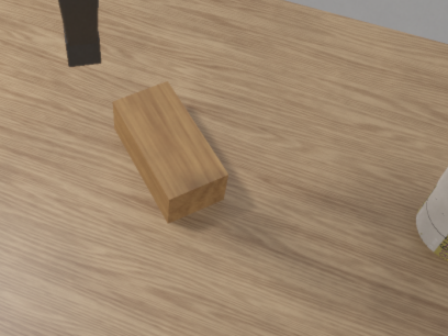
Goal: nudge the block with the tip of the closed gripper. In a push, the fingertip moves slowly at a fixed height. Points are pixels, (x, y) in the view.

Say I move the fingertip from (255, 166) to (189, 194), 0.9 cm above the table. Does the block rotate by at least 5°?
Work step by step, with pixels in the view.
In the view, it goes mostly left.
The center of mass is at (167, 150). Projected to the push's height, it's at (167, 157).
The push's line passes below the center of mass.
Pushing left, below the center of mass, turns it clockwise.
Answer: Yes.
